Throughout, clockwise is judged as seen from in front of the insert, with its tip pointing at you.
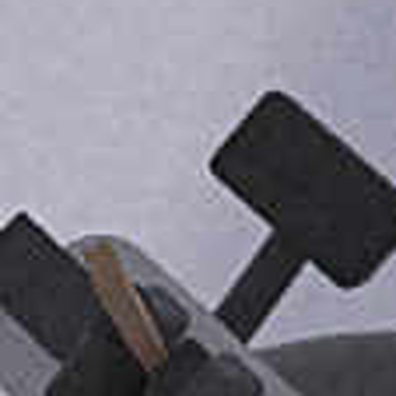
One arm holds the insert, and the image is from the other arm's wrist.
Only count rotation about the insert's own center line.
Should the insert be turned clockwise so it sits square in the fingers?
no
